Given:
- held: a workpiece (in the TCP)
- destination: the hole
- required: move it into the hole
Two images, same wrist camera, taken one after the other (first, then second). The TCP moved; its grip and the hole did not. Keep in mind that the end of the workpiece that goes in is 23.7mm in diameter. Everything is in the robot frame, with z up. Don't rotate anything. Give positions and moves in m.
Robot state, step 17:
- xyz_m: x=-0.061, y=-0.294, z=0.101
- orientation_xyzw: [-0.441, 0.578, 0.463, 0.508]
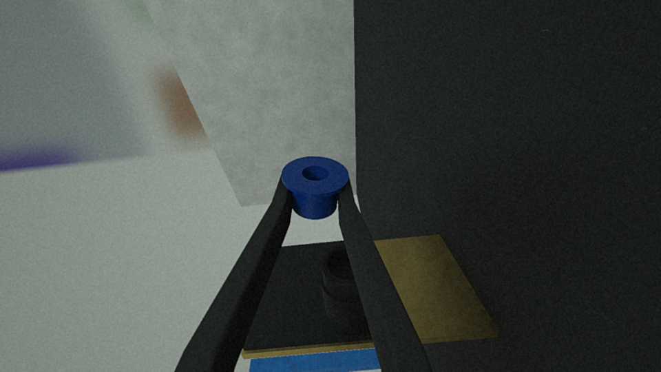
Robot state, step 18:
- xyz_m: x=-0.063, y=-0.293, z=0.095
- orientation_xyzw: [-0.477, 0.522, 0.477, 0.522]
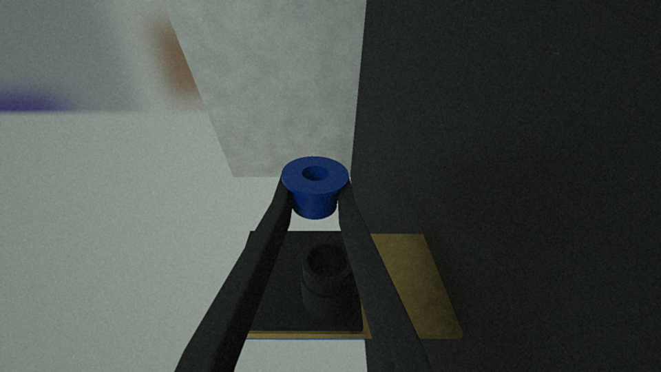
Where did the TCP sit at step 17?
x=-0.061, y=-0.294, z=0.101
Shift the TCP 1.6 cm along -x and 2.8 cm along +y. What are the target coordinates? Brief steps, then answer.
Now at x=-0.063, y=-0.293, z=0.095
Move by x=-0.016, y=0.028, z=0.000
x: -0.063 - 0.016 = -0.079
y: -0.293 + 0.028 = -0.265
z: 0.095 + 0.000 = 0.095
Final answer: x=-0.079, y=-0.265, z=0.095
